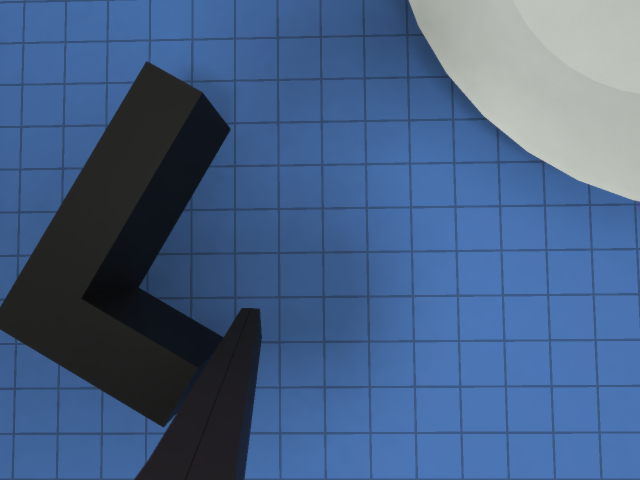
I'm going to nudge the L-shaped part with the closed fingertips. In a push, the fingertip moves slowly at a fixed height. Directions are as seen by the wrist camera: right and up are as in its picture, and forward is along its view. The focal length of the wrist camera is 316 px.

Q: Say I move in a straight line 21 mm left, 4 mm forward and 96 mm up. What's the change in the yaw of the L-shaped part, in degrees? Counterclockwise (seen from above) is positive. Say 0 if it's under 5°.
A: 12

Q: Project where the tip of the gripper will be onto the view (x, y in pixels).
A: (197, 56)

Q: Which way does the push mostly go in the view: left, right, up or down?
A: up

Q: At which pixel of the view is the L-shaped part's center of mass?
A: (134, 253)

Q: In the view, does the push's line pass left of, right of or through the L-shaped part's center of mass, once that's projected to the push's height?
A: Right of it
